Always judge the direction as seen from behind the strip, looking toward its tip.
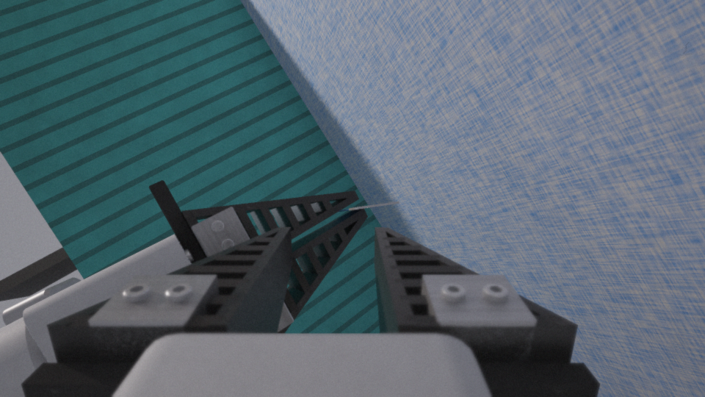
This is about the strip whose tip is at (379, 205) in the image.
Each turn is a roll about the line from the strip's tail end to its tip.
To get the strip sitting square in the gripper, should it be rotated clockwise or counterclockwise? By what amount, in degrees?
Clockwise, 20°
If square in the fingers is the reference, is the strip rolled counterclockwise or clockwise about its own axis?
Counterclockwise
